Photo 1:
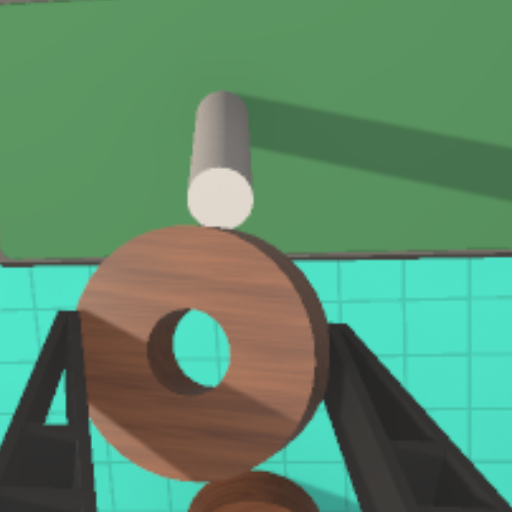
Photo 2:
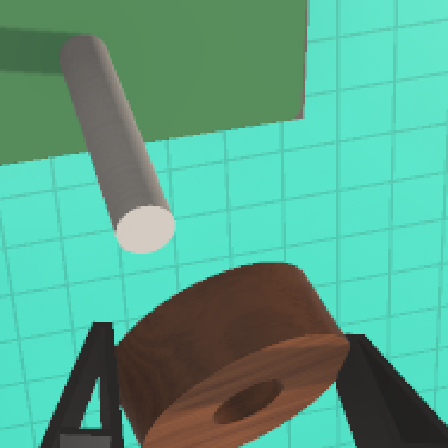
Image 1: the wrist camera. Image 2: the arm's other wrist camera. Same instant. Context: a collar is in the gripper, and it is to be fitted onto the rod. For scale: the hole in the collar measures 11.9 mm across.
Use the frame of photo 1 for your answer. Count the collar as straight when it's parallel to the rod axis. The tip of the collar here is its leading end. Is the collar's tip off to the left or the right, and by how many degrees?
The right, 14°
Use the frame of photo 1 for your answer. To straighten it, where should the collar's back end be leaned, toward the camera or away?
It should be leaned away from the camera.
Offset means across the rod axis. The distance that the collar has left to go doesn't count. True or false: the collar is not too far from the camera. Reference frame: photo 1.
False
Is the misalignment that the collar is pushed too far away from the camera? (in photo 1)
Yes
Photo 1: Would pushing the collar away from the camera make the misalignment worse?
Yes
